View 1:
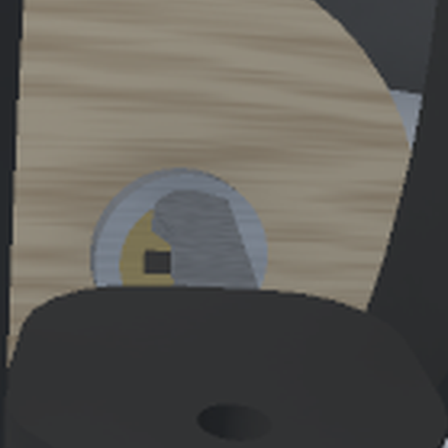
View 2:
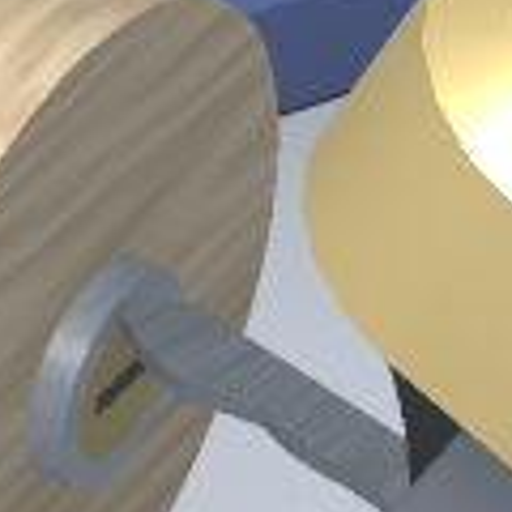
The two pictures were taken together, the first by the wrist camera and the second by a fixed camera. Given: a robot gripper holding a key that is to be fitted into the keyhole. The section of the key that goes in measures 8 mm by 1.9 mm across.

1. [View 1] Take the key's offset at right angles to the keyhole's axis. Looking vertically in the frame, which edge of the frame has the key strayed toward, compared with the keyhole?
The top edge
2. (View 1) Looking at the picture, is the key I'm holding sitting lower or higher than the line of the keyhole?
higher
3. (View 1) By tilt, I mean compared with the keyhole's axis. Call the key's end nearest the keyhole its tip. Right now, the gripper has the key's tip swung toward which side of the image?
Right
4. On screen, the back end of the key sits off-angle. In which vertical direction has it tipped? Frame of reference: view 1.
Down
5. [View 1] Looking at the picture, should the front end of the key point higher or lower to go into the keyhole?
lower
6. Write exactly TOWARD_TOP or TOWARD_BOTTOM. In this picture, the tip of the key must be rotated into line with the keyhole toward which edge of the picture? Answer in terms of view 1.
TOWARD_BOTTOM
